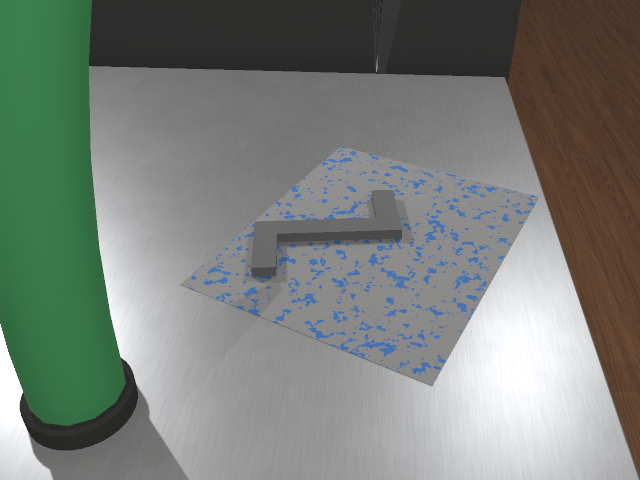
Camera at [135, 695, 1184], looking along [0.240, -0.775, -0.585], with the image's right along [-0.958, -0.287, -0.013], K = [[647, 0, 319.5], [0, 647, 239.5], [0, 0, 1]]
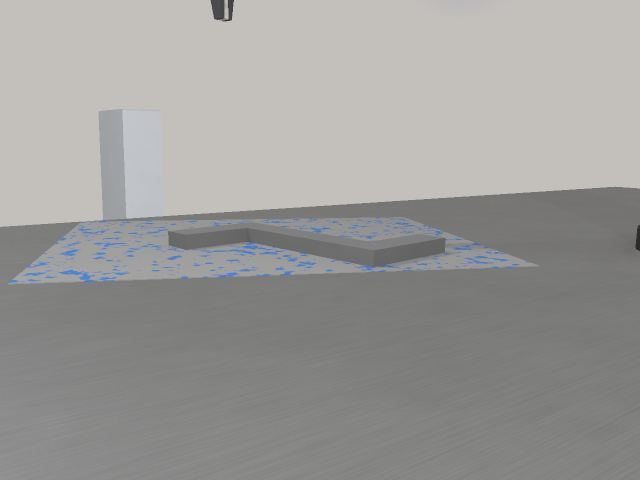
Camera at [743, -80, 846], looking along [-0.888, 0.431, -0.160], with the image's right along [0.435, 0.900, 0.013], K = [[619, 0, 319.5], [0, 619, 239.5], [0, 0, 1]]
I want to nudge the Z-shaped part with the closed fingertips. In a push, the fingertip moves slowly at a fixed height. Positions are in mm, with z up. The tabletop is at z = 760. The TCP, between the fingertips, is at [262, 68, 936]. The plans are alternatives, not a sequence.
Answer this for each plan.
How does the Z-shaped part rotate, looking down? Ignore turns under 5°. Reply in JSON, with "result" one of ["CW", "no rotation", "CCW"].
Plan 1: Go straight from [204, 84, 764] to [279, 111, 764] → {"result": "no rotation"}
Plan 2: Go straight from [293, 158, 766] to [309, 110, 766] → {"result": "no rotation"}
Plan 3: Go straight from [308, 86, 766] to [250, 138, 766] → {"result": "CW"}
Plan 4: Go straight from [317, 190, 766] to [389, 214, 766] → {"result": "CW"}
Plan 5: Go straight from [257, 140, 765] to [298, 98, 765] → {"result": "CCW"}
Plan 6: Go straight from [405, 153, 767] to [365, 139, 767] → {"result": "no rotation"}
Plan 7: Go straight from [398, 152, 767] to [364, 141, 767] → {"result": "no rotation"}
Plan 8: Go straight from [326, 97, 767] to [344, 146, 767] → {"result": "CCW"}
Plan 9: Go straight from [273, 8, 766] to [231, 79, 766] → {"result": "CW"}
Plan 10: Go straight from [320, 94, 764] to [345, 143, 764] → {"result": "CCW"}
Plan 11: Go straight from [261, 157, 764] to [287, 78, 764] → {"result": "CCW"}
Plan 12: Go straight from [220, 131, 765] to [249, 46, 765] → {"result": "CCW"}
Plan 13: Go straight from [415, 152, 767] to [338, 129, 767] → {"result": "no rotation"}
